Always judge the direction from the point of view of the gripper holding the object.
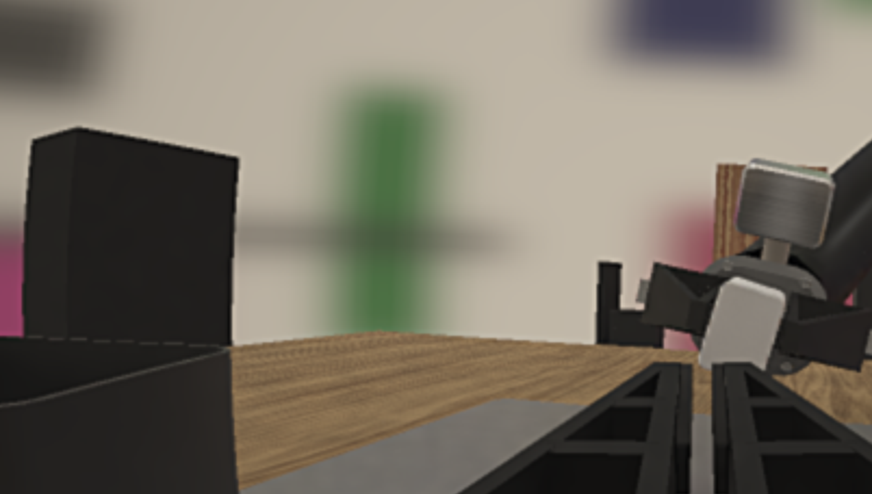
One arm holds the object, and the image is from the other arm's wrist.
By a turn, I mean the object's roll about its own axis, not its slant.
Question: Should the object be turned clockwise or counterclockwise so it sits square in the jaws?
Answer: clockwise

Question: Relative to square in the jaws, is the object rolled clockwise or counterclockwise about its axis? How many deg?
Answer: counterclockwise, 5.9°
